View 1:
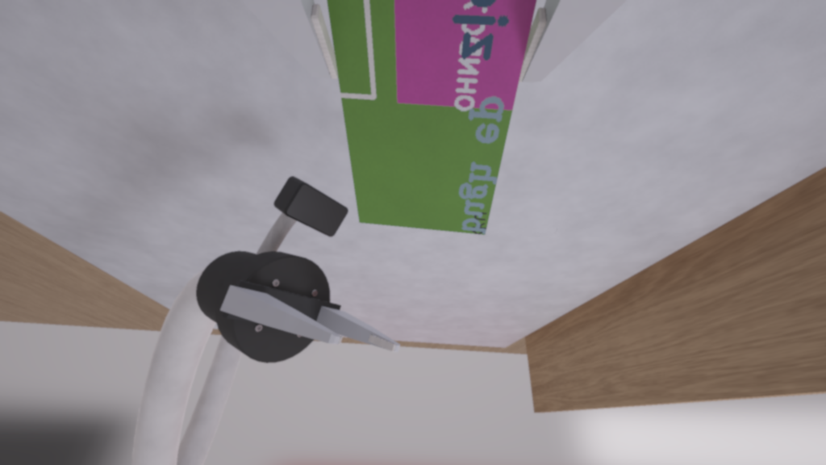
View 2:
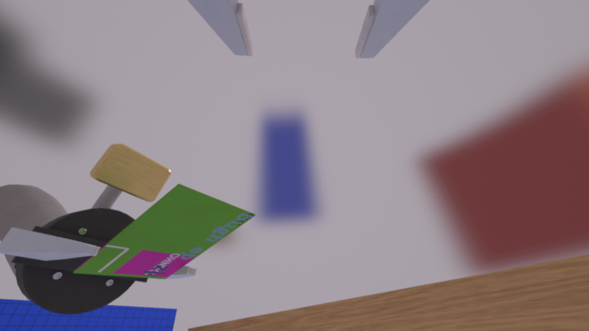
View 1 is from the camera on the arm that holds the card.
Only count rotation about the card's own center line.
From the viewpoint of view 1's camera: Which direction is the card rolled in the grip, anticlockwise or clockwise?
Clockwise
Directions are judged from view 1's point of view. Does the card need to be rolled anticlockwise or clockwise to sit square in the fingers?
Anticlockwise
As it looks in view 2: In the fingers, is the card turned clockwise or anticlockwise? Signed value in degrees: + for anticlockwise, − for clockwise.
5
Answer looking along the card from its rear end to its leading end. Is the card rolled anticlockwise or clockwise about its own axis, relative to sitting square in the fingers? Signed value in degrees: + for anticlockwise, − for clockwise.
-5
